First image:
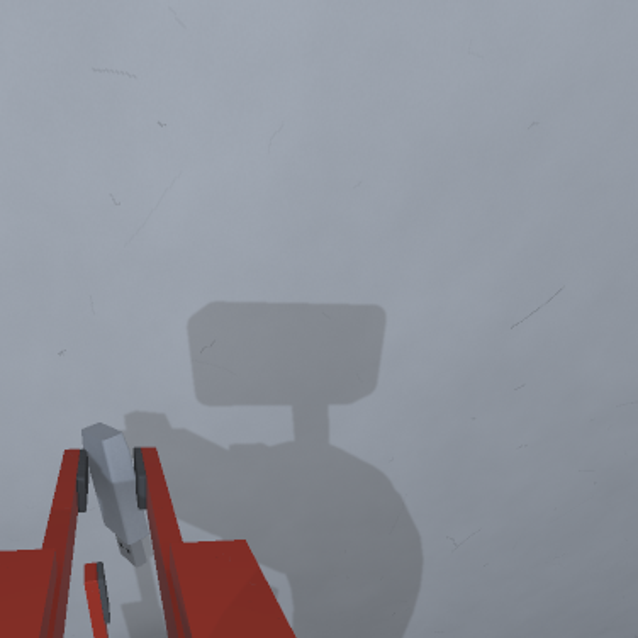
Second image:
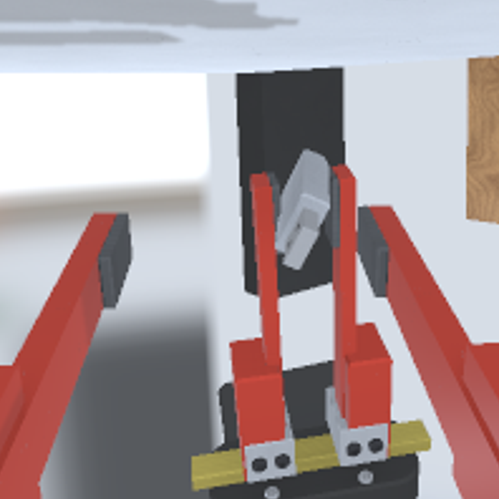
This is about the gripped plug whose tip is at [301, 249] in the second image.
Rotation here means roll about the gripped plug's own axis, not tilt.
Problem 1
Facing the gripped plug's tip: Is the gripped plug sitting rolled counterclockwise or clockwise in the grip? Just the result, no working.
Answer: clockwise
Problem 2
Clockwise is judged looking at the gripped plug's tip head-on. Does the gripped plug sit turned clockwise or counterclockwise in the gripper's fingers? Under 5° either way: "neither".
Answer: clockwise
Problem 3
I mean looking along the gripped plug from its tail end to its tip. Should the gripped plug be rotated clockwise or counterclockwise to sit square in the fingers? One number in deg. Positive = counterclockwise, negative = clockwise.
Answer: -27.3
